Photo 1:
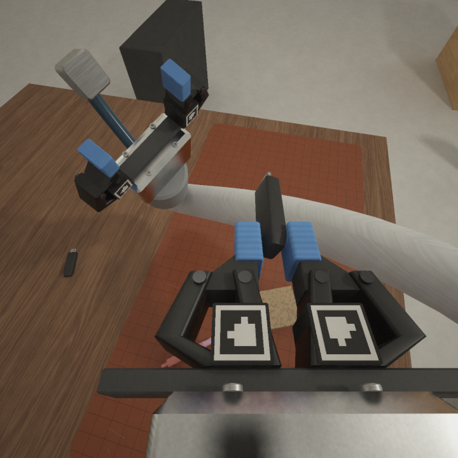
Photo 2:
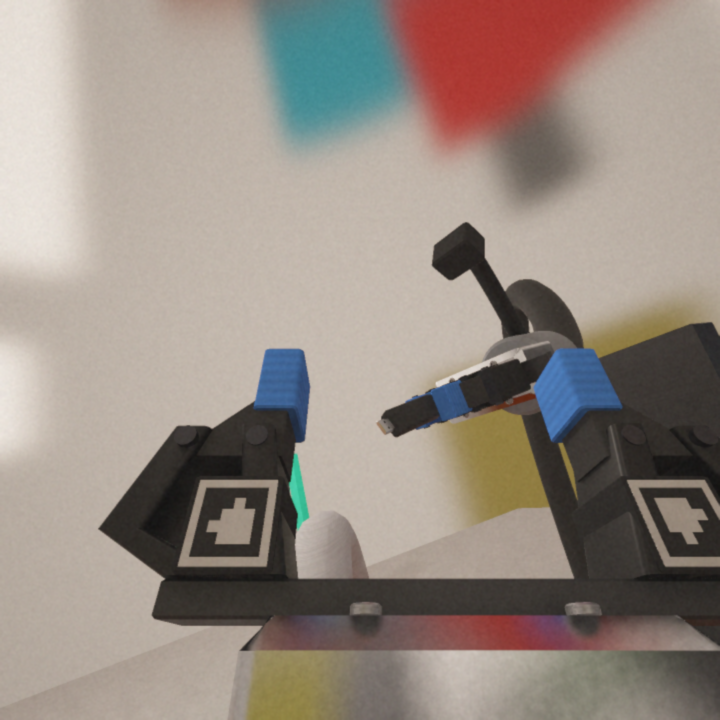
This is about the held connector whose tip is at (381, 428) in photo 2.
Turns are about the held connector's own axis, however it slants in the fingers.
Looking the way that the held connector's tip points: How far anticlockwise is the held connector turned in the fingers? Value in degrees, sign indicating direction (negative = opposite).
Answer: -22.6
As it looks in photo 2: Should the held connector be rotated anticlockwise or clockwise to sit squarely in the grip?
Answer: Clockwise
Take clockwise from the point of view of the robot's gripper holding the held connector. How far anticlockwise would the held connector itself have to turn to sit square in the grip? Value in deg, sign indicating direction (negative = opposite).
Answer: 22.6
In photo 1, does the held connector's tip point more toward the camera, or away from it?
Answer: Away
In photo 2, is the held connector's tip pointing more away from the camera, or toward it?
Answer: Toward
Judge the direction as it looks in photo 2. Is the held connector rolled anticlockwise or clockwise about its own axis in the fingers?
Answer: Anticlockwise
